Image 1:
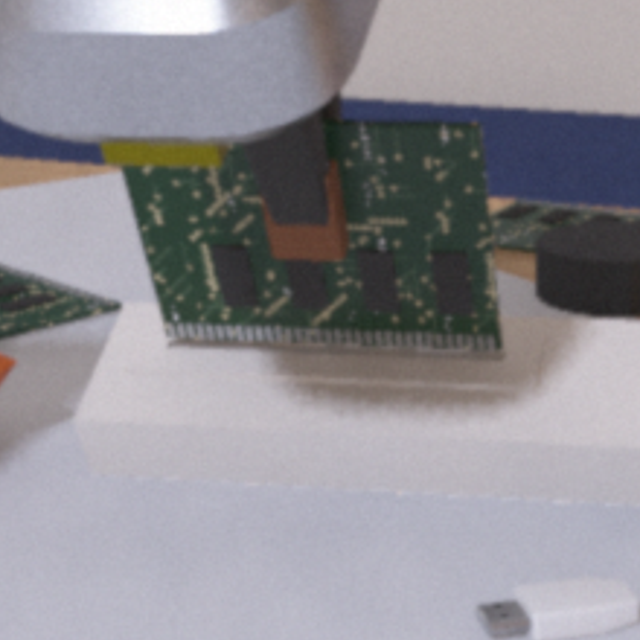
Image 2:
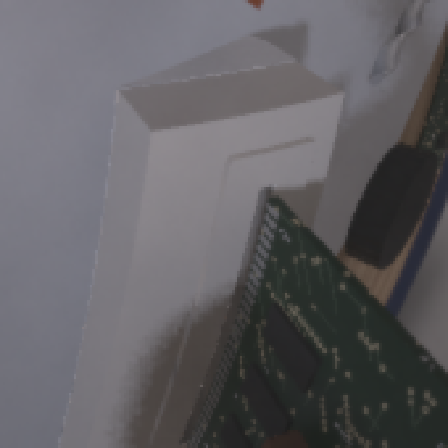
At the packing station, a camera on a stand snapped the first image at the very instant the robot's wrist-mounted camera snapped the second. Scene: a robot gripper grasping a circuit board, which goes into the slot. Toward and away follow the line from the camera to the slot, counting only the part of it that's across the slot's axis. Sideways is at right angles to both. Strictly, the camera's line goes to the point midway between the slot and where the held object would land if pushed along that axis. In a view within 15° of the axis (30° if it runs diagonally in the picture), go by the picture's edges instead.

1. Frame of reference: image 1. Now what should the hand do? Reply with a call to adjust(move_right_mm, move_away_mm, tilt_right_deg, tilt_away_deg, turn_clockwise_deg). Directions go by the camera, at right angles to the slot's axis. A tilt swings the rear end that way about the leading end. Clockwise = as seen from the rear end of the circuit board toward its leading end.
adjust(0.0, 0.0, 0, 0, 0)
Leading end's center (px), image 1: (332, 342)
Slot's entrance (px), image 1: (333, 349)
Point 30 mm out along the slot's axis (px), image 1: (311, 229)
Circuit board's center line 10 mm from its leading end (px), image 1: (325, 303)
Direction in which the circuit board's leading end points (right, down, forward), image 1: [0.10, 0.72, 0.68]
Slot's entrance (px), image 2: (224, 339)
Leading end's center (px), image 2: (228, 345)
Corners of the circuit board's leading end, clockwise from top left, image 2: (266, 203), (275, 201), (193, 444), (185, 446)
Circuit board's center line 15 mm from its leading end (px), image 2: (262, 401)
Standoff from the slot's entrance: 1.9 mm
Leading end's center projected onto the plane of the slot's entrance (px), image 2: (224, 339)
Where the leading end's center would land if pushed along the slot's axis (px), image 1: (333, 349)
